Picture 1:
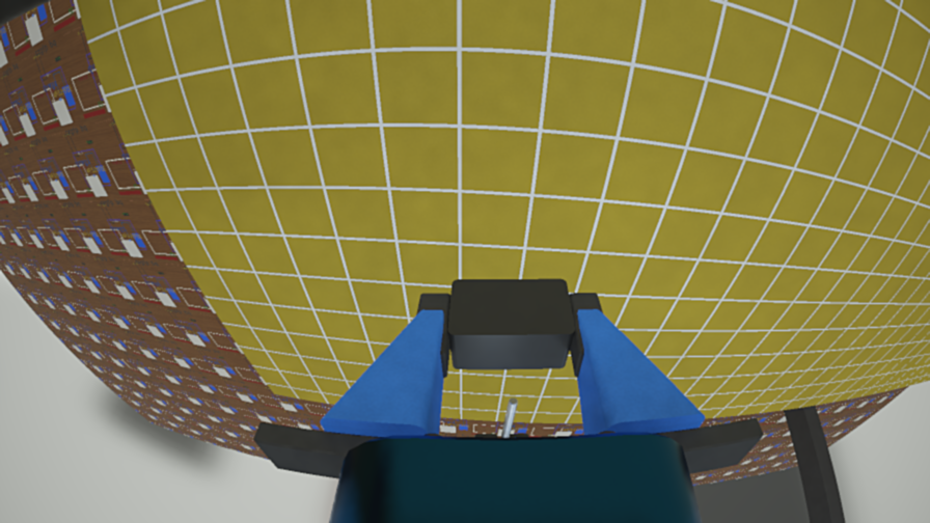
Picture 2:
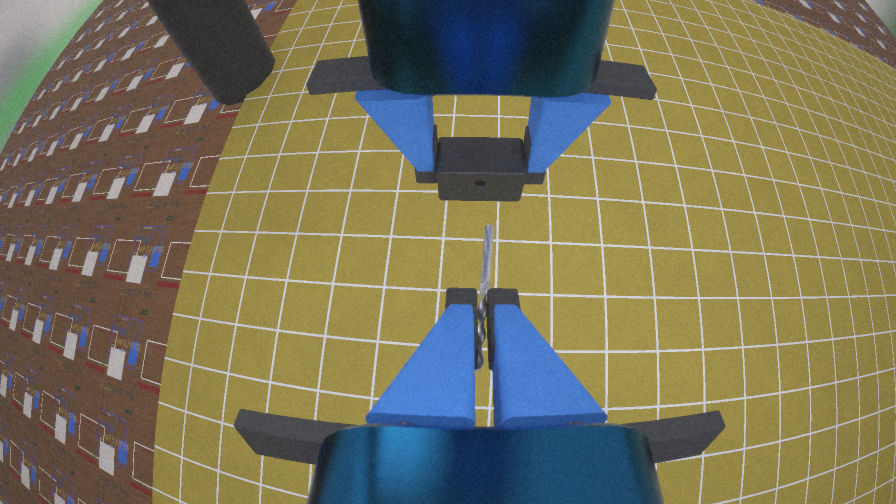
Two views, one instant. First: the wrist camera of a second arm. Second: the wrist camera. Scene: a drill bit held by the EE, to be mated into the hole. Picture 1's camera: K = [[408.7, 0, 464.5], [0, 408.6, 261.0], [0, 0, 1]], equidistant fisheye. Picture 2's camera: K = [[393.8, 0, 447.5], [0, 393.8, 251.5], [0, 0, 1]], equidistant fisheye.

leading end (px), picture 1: (513, 400)
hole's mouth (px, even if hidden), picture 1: (508, 351)
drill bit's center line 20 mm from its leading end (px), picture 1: (506, 430)
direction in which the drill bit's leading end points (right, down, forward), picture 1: [0.05, -0.84, -0.55]
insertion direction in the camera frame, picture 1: [-0.04, -0.73, -0.68]
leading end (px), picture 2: (489, 226)
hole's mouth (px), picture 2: (480, 183)
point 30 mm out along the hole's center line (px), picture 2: (481, 250)
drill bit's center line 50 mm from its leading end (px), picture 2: (478, 356)
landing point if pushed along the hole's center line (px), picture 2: (488, 175)
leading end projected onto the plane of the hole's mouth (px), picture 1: (517, 367)
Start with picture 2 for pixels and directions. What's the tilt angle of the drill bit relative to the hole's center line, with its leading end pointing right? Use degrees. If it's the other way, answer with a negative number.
4
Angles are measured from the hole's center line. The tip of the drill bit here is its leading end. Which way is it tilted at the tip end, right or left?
right
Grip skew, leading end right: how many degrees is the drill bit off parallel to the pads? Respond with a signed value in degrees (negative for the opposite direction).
5
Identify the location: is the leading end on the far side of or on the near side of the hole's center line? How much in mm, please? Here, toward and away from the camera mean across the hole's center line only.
near side, 6.1 mm
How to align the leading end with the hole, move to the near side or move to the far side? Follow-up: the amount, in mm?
far side, 6.1 mm
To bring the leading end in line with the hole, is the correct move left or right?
left
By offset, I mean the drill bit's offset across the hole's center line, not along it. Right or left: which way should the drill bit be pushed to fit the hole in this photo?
It should be pushed to the left.
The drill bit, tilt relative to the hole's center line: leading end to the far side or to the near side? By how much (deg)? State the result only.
far side, 10 degrees
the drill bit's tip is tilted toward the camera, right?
no
